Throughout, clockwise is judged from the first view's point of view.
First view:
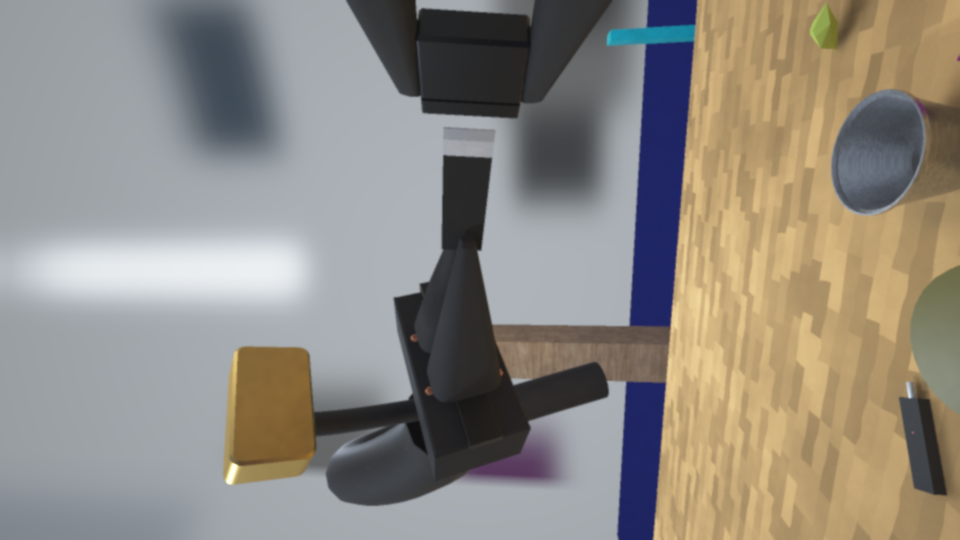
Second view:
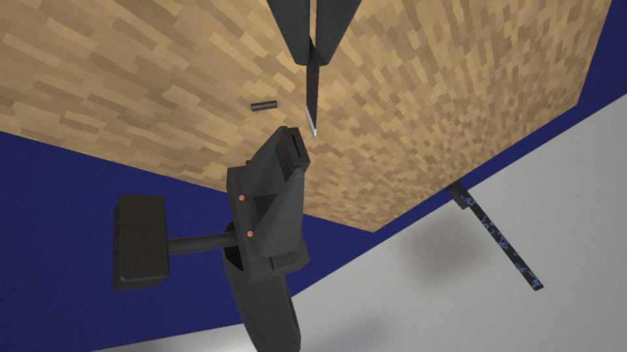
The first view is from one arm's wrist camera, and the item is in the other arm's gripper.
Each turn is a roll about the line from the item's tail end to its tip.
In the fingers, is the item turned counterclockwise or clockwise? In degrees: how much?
Clockwise, 17 deg
